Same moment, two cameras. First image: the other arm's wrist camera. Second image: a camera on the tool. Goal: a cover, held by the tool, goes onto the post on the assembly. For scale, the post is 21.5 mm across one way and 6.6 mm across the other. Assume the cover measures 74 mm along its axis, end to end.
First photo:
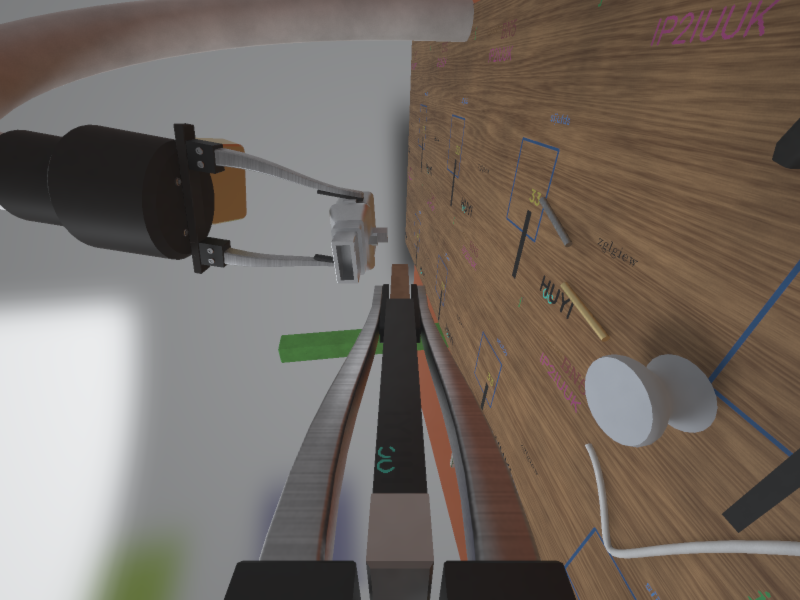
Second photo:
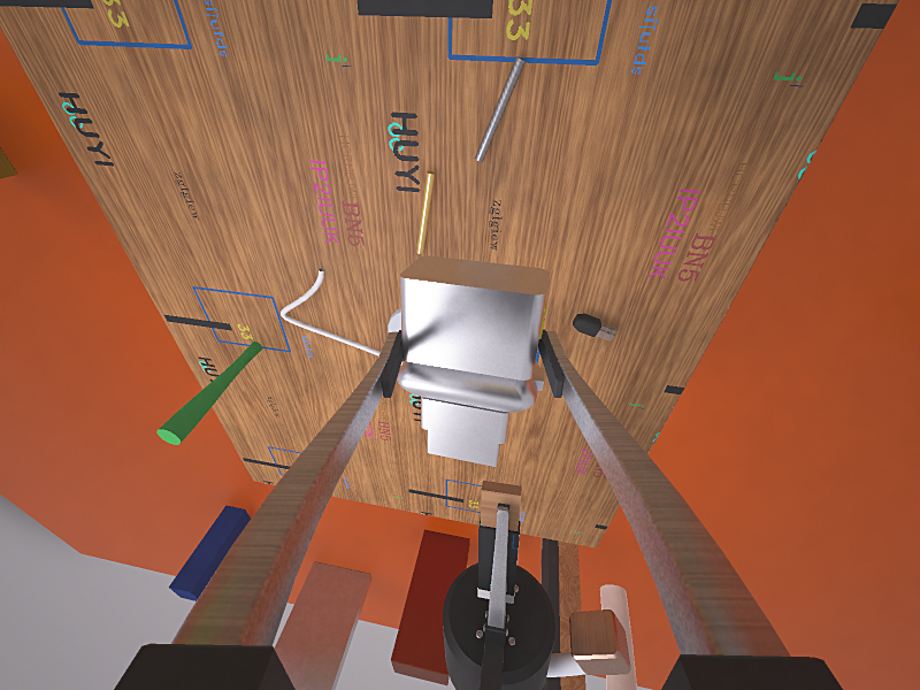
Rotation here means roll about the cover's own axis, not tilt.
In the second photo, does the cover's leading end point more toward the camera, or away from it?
Away

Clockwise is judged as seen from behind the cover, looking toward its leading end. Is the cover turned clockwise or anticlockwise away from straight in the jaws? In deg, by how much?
Clockwise, 12°

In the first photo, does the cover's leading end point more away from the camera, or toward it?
Toward
